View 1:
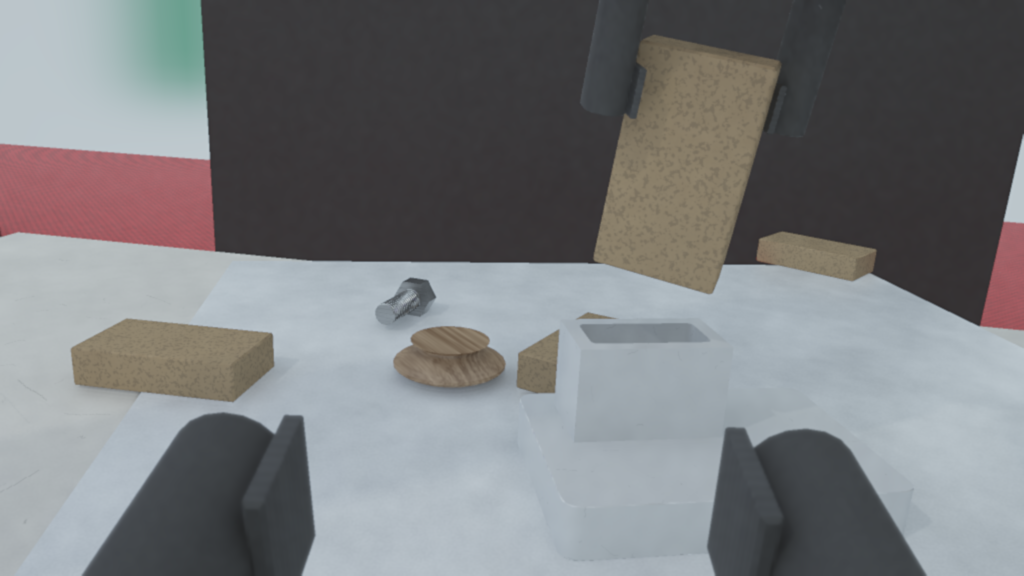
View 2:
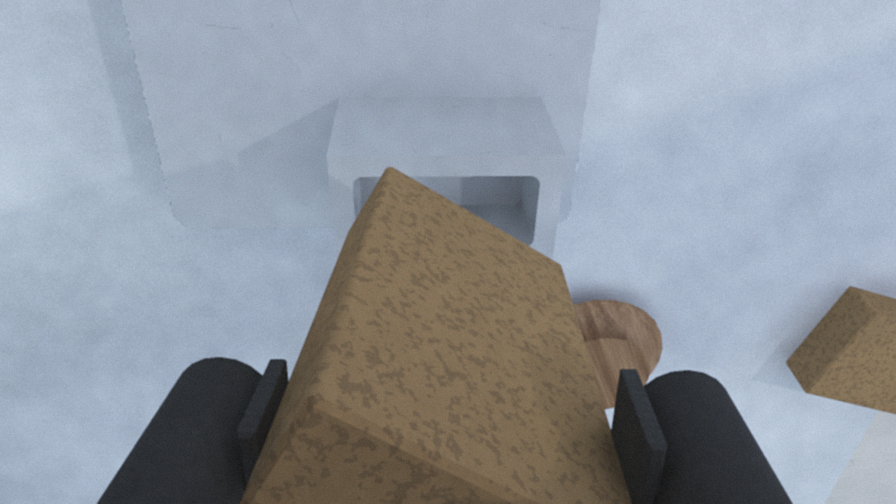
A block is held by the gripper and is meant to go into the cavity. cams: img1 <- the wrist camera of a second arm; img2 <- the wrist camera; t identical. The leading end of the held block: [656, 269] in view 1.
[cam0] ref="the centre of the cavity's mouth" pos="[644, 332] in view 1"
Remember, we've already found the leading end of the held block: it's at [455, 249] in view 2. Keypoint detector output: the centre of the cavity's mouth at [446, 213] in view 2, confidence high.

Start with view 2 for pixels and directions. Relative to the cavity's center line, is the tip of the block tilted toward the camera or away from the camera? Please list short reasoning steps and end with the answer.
Tip at [455, 249]
50 mm back along its center line: [451, 408]
If it were straight, that would be at [477, 456]
The difference has a component of 45.3 px toward the camera
At about 5.0 px/mm, that's 45.3 / 5.0 = 9.1 mm
Its rear end leans asin(9.1 / 50) = 10° that way, so its tip points away from the camera
=> Away
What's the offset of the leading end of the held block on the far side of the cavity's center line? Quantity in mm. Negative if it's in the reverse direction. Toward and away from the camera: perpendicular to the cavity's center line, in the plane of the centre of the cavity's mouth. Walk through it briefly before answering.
View 2: tip at [455, 249], cavity at [446, 213]
View 1: tip at [656, 269], cavity at [644, 332]
Let g be the gap along the axis, d the offset away from view 2's camera, and s the offset to the right in view 2
s ≈ 1.2 mm
In view 2 it looks 7.2 mm out along the axis: 0.52 g + 0.85 d - 0.01 s = 7.2
In view 1 it looks 21.2 mm out along the axis: 0.94 g + 0.29 d - 0.15 s = 21.2
Solving: g = 24.8 mm, d = -6.7 mm
=> -6.7
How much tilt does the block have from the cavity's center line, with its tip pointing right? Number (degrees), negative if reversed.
3
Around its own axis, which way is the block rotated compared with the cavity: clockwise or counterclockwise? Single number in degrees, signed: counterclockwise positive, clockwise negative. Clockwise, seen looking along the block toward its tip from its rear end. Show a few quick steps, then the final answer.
Across its tip, its midline runs from [370, 201] to [536, 295]
Matched to the cavity, that would run from [358, 247] to [552, 252]
So it's rolled about 30° clockwise
=> -30
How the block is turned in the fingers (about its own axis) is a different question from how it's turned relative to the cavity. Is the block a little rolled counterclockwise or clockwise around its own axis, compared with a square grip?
Clockwise
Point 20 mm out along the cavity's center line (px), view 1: [649, 277]
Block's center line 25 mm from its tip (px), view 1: [674, 199]
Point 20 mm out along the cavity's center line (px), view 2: [450, 263]
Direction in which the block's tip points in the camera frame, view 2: [0.02, -0.42, 0.91]
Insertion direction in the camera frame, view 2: [-0.05, -0.57, 0.82]
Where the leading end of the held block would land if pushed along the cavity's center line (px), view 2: [449, 188]
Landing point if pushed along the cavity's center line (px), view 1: [649, 339]
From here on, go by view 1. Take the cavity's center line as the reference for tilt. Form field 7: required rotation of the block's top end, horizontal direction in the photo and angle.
Left, 8°
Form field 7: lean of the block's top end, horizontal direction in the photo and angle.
Right, 8°
